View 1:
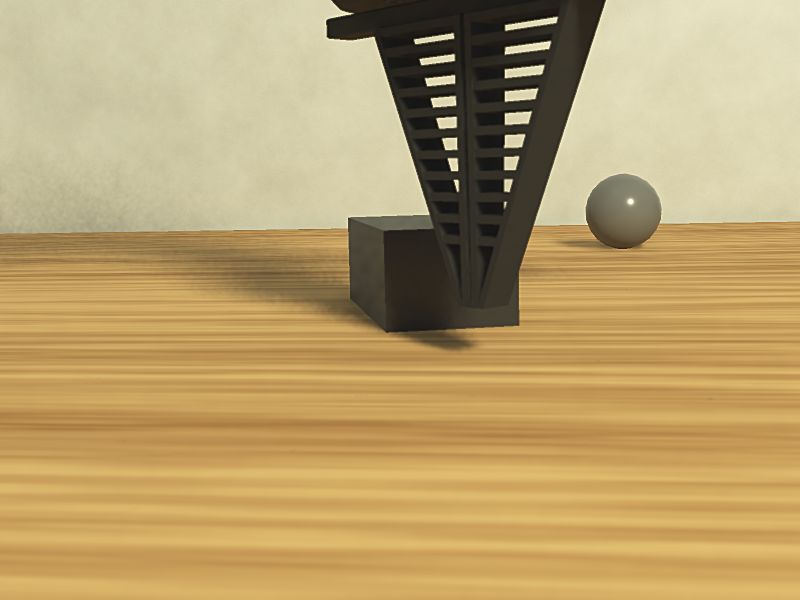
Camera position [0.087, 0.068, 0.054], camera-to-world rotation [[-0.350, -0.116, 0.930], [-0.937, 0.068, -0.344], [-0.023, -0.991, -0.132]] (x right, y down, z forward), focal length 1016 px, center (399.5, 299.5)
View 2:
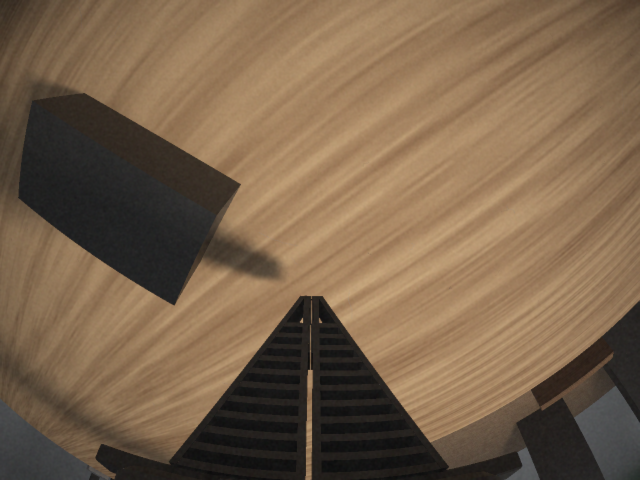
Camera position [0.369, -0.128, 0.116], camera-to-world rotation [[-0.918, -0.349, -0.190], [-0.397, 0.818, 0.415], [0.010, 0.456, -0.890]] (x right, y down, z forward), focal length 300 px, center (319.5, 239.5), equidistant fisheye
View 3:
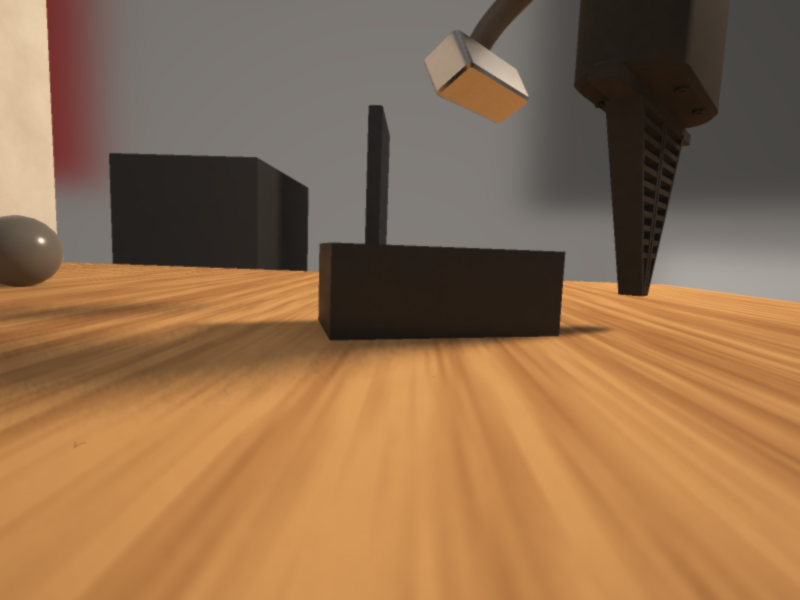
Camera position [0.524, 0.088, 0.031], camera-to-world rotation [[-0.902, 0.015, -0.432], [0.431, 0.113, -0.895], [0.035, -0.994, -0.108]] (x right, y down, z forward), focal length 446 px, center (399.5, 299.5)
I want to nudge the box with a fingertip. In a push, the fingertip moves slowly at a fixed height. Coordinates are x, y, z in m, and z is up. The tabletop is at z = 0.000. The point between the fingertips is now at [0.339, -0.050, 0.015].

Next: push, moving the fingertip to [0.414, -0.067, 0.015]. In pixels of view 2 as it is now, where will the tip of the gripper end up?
[153, 210]

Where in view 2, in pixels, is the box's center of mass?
[116, 188]

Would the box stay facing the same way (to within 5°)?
Yes

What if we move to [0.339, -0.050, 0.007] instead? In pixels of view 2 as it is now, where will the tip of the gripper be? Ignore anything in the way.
[311, 293]
